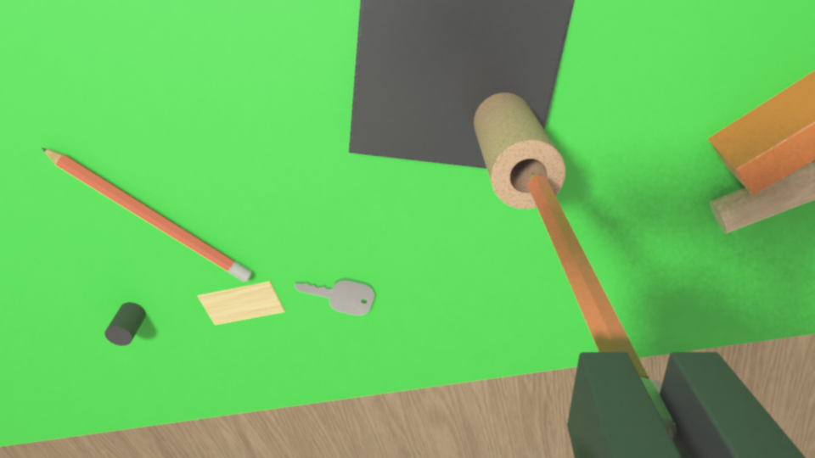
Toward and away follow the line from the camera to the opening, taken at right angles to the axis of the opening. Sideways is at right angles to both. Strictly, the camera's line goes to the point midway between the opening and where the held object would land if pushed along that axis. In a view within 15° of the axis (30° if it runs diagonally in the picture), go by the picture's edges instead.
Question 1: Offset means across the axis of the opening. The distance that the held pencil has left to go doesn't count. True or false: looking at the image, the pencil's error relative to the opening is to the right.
True

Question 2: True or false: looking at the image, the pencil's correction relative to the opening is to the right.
False

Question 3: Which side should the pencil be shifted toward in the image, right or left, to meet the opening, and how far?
Left, 1.8 mm
